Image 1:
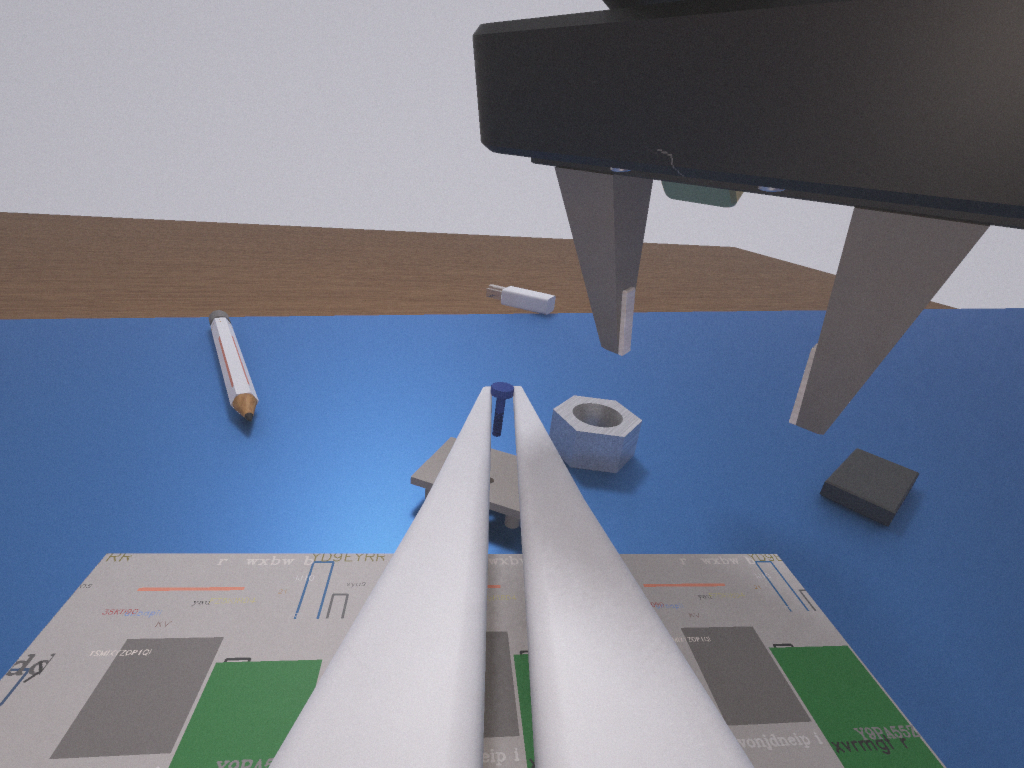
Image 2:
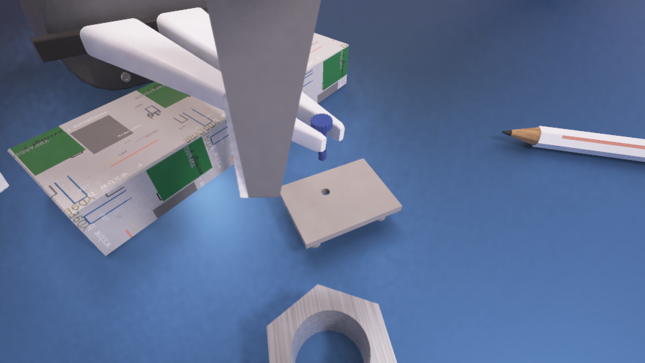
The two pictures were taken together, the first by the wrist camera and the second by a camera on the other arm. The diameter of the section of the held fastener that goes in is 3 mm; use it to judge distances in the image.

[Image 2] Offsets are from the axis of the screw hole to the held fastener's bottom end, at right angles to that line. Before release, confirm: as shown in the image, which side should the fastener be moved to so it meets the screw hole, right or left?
Right
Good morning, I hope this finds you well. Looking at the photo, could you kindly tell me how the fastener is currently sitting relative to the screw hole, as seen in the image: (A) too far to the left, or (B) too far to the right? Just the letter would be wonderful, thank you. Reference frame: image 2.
A
